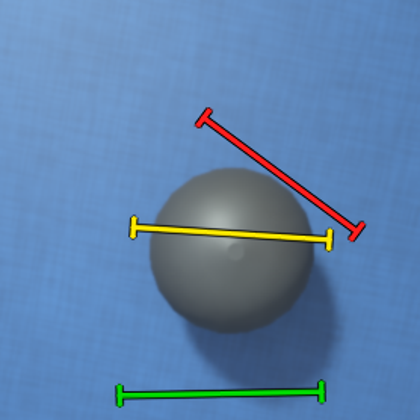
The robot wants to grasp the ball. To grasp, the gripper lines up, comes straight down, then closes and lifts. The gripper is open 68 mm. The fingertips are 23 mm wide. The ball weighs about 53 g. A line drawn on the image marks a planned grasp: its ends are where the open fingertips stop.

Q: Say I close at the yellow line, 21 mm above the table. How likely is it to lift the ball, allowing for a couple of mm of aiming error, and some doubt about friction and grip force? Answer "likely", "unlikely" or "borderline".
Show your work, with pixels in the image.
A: Open fingertips: (133, 227) and (329, 239)
Way in: clear.
The fingers overlap it by 34 mm from their tips.
Width at the pads: 54 mm
Once gripped, the pads press on it head-on.
Weight: about 53 g
Center of mass: (231, 252), 7 mm horizontally from the middle of where it's gripped
The pads can hold that.
Answer: likely
